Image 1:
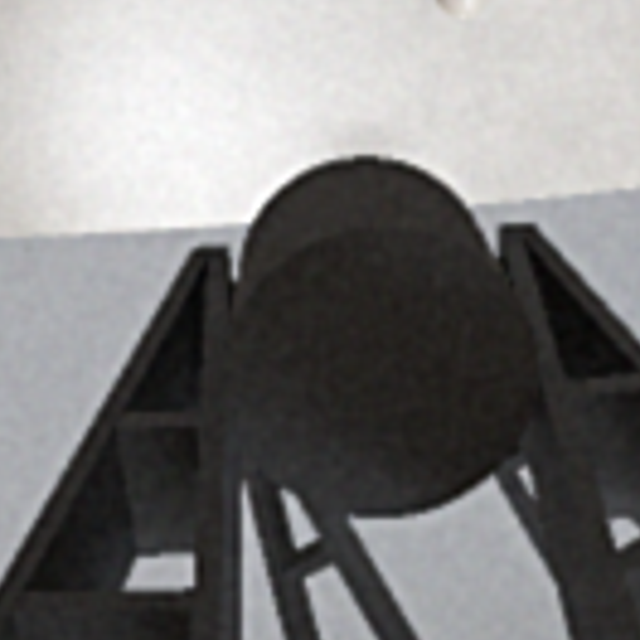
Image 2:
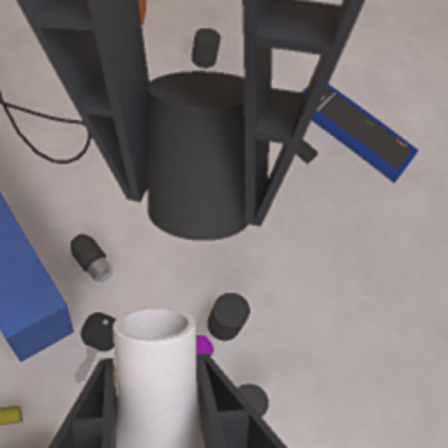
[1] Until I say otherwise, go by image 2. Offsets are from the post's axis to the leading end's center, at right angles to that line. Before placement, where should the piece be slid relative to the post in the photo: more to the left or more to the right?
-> It should be slid more to the left.
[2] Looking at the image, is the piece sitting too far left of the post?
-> No
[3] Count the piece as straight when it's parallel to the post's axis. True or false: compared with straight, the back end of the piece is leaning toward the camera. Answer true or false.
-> true
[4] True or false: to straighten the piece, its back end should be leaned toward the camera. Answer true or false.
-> false
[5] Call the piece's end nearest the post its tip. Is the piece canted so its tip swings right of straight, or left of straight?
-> Left
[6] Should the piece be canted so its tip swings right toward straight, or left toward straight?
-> Right
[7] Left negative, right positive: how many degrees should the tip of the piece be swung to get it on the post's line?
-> 1.9°
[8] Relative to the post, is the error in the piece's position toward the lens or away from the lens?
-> Away from the lens
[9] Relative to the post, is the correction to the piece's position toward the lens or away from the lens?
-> Toward the lens
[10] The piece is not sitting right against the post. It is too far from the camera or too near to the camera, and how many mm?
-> Too far from the camera, by 11.0 mm.
